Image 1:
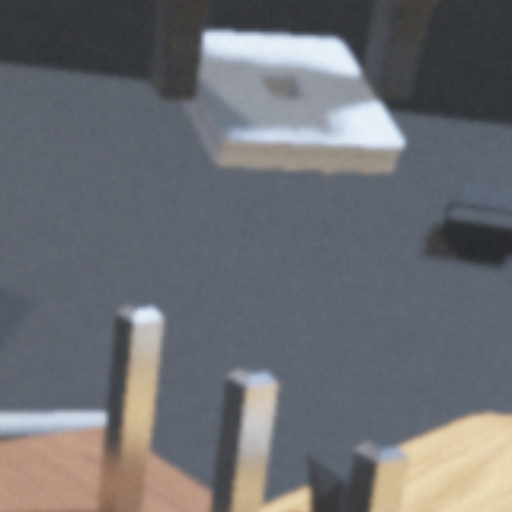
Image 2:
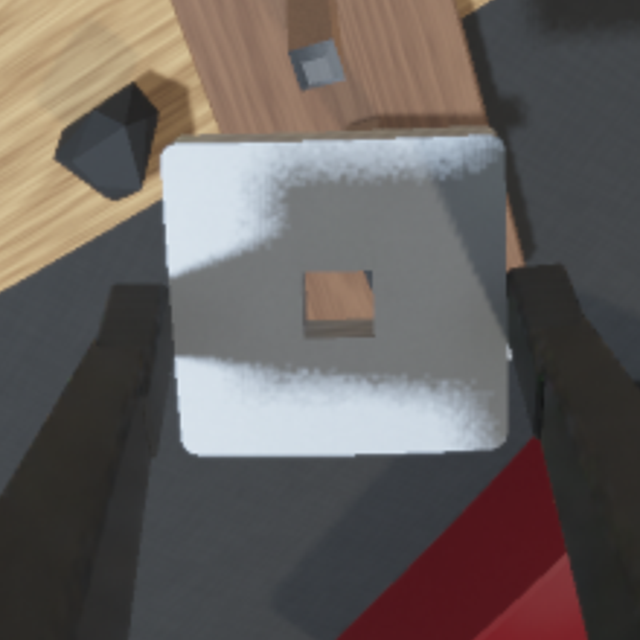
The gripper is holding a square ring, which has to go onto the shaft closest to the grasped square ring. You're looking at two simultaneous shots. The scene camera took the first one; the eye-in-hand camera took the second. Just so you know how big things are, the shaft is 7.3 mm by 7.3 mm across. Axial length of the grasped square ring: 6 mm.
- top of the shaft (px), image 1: (252, 370)
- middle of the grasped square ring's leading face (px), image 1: (274, 115)
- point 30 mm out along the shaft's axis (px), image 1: (270, 228)
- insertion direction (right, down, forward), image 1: [-0.03, 0.90, 0.43]
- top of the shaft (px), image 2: (317, 70)
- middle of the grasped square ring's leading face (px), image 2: (339, 287)
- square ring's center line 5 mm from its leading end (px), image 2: (338, 301)
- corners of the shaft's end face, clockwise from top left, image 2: (301, 63), (325, 56), (332, 77), (308, 84)
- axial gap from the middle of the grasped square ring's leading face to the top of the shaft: 51.9 mm
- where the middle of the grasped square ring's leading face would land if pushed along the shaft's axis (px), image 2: (323, 87)
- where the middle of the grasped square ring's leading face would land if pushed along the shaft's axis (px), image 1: (243, 365)
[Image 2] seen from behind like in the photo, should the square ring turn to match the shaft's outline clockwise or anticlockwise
anticlockwise
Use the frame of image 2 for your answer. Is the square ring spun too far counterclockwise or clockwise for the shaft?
Clockwise
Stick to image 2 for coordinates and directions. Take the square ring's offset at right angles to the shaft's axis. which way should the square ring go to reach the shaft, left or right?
left
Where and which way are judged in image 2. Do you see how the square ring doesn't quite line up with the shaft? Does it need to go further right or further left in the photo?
It needs to go further left.
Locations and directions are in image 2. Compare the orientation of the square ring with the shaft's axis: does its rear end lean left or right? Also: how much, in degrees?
4° left
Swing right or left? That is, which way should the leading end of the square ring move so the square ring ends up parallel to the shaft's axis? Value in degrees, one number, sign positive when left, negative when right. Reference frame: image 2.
4
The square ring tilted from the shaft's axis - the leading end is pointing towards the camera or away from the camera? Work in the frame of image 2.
away
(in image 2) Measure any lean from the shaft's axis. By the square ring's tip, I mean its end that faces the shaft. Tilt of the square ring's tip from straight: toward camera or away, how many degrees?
Away, 19°
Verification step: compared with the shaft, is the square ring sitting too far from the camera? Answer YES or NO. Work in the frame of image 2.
YES
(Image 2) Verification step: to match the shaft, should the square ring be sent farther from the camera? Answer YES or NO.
NO
